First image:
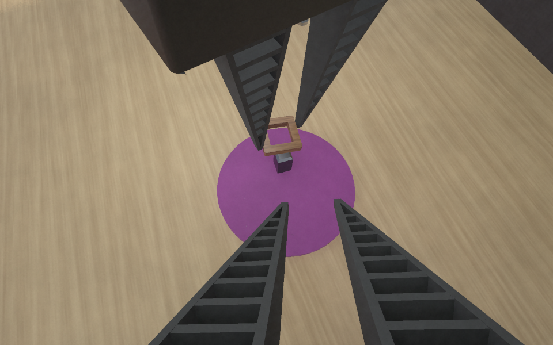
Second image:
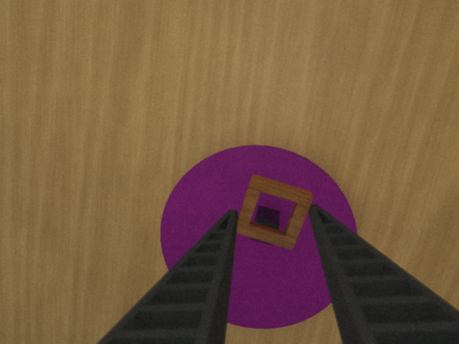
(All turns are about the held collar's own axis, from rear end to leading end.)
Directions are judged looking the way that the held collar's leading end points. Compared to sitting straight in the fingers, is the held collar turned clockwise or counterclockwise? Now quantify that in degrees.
22° clockwise
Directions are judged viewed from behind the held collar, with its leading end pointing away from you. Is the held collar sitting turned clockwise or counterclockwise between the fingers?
clockwise
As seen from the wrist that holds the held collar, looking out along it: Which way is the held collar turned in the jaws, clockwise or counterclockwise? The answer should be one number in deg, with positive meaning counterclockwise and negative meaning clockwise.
-22
